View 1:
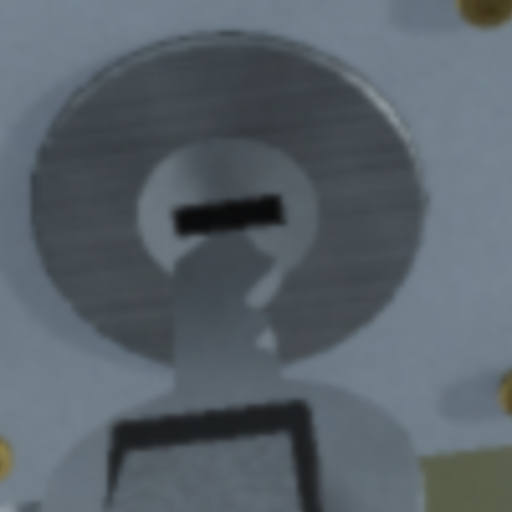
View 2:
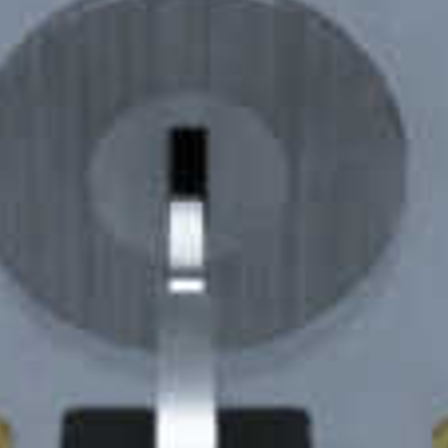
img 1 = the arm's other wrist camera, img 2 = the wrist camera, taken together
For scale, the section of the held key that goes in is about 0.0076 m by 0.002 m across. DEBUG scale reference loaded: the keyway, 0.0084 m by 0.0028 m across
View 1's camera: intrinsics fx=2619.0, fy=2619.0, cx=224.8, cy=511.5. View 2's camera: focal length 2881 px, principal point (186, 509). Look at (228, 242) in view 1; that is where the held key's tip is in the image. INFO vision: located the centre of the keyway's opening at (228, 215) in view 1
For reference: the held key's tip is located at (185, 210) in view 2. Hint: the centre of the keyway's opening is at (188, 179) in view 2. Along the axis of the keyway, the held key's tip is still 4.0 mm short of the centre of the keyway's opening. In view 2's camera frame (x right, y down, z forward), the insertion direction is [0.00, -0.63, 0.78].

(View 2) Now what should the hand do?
It's lined up and straight, so push it straight in.
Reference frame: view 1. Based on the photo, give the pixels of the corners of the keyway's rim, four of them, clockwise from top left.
(170, 207), (281, 192), (286, 223), (176, 238)
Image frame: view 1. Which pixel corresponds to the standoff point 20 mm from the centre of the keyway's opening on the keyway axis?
(228, 371)
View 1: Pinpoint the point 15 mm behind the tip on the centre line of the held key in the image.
(229, 361)
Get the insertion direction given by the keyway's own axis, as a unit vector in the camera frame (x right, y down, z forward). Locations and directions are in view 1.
[0.00, -0.63, 0.78]
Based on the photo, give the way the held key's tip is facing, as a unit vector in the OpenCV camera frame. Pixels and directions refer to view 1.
[0.00, -0.63, 0.78]
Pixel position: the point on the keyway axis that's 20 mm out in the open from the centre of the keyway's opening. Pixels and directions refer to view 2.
(188, 351)
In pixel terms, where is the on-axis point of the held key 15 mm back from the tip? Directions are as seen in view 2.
(186, 340)
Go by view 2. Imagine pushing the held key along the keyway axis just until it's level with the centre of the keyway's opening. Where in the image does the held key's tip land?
(185, 178)
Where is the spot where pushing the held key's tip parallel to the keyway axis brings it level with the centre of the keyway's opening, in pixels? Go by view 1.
(228, 213)
